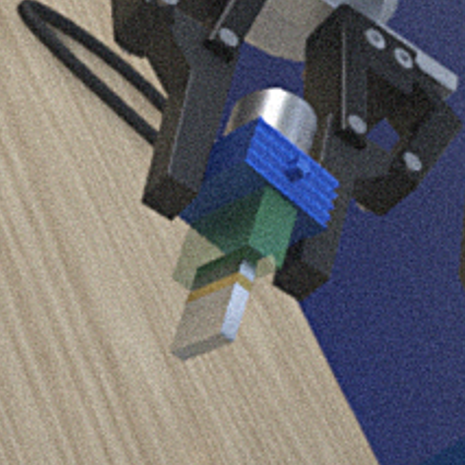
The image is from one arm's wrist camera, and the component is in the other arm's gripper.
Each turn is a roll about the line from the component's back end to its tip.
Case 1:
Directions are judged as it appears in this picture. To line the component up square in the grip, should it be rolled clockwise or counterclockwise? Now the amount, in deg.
10° counterclockwise
